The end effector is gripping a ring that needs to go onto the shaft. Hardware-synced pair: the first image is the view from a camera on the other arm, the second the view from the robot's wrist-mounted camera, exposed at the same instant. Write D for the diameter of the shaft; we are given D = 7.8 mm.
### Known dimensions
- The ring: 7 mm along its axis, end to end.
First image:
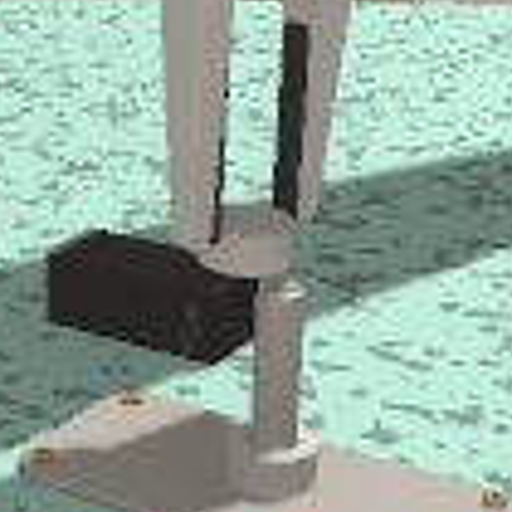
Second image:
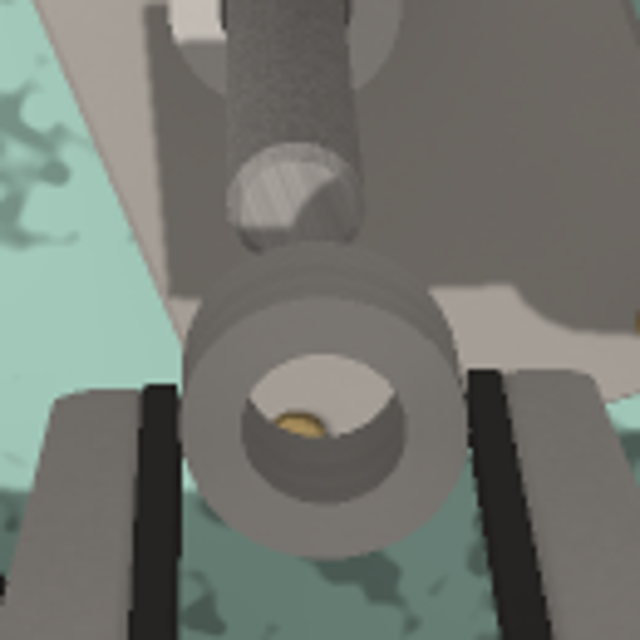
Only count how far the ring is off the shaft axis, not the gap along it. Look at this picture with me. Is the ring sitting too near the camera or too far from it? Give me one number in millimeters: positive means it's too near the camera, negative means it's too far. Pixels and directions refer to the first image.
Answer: -5.3 mm
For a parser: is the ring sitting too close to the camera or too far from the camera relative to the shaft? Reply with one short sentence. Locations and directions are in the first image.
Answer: It is too far from the camera.
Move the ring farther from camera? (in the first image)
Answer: No
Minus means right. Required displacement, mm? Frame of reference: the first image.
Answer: -6.5 mm
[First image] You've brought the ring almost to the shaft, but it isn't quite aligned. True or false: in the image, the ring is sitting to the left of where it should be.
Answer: True
